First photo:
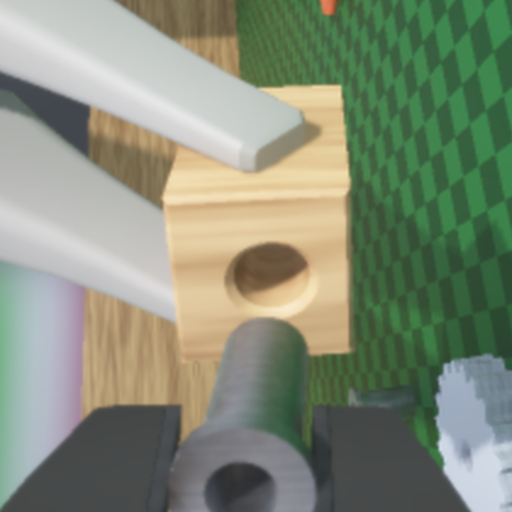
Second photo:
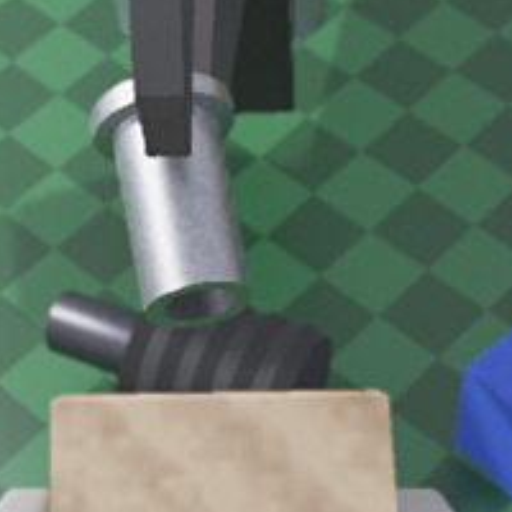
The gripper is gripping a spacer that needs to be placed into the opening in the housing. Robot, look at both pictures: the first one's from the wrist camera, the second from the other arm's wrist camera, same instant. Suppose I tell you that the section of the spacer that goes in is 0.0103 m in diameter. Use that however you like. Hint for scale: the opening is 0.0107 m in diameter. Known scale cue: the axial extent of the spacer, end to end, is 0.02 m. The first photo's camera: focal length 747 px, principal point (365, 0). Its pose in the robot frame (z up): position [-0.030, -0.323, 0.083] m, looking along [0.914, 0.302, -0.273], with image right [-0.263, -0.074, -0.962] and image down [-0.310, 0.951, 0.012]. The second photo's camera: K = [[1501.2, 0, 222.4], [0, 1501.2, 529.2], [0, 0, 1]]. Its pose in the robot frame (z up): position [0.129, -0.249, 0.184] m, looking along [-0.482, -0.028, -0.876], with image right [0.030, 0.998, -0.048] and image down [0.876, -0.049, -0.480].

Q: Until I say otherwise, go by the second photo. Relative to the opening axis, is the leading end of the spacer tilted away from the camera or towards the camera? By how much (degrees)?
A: away, 3 deg
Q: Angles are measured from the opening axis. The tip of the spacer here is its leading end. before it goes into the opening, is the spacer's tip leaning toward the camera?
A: no
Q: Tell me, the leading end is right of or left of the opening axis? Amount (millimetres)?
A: left, 0.8 mm
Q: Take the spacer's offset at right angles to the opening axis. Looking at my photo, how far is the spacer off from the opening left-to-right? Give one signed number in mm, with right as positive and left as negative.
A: -0.8 mm
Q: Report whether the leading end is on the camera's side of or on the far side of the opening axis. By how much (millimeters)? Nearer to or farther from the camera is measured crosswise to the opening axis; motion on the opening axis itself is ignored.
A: 0.0 mm
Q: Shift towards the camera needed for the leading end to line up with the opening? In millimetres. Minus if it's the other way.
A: 0.0
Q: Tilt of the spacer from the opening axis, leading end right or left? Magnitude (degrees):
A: right, 8 deg
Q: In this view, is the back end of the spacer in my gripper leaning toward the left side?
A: Yes
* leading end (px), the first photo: (266, 355)
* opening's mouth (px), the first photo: (271, 281)
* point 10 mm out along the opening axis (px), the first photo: (267, 334)
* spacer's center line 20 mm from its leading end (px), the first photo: (241, 491)
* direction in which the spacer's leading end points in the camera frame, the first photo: [-0.02, -0.16, 0.99]
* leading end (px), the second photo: (198, 305)
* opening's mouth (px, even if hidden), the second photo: (213, 449)
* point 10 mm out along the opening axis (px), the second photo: (209, 348)
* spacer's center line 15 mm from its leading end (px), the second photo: (170, 162)
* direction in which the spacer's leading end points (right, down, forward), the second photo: [0.18, 0.95, -0.24]
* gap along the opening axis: 14.5 mm
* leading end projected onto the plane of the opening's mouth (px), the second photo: (204, 449)
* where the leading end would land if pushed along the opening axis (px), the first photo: (272, 276)
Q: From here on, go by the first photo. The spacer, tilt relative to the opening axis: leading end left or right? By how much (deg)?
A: right, 4 deg
